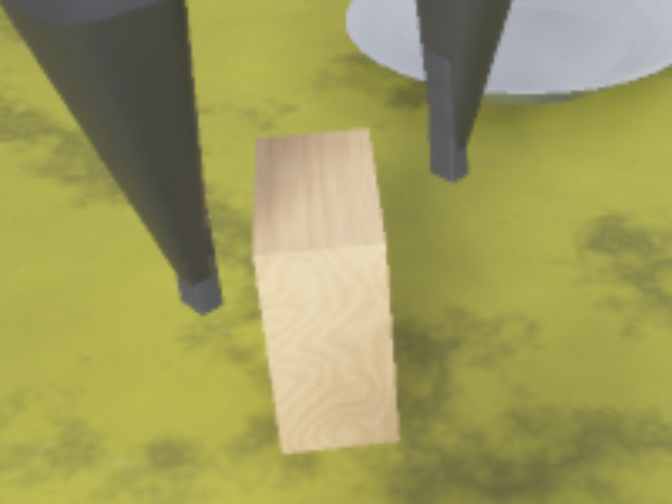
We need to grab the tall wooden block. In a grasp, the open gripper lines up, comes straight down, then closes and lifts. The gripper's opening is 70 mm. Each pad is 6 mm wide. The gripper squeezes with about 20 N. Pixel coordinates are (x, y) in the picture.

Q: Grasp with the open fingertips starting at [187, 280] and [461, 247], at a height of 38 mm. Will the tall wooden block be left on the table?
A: No
